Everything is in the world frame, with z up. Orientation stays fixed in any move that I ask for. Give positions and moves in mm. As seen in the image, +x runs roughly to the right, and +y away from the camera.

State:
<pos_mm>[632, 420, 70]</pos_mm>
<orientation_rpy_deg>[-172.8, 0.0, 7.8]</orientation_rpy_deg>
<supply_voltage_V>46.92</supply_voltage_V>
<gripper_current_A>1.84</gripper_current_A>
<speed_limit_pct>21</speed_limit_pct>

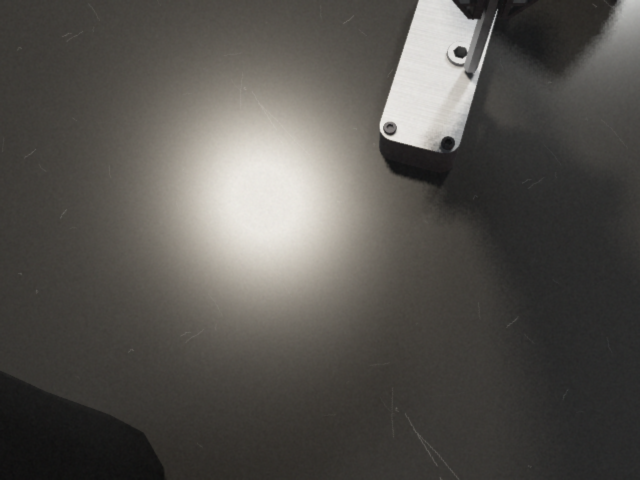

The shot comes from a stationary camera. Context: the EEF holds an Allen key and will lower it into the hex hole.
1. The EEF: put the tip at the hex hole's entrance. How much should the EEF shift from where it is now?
[-6, 8, 0]
